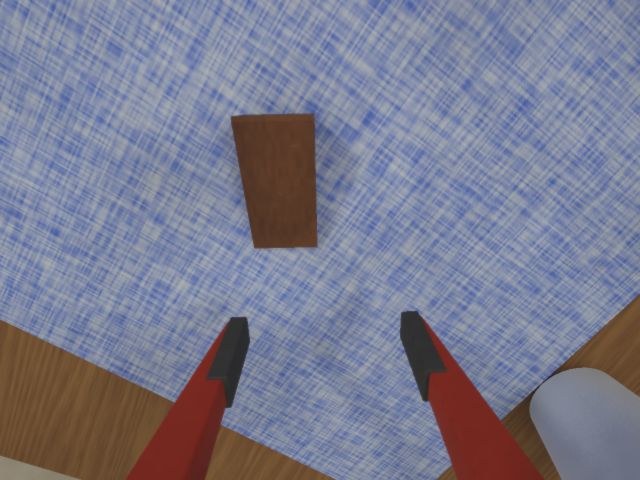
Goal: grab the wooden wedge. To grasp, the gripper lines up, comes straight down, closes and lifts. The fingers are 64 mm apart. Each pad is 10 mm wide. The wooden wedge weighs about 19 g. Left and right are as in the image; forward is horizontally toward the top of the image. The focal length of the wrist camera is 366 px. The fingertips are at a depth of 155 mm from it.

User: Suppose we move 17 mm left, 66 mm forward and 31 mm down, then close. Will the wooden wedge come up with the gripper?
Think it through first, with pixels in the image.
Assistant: Open fingertips: (211, 162) and (356, 156)
Their height above the table: 11 mm
Way in: clear.
The fingers overlap it by 11 mm from their tips.
Width at the pads: 31 mm
Once gripped, the pads press on it head-on.
Weight: about 19 g
Center of mass: (280, 169), 5 mm horizontally from the middle of where it's gripped
The pads can hold that.
Answer: Yes

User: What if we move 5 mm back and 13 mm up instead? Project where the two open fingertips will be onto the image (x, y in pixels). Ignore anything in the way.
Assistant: (244, 359) and (405, 354)

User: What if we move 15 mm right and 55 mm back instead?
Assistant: (288, 427) and (422, 422)
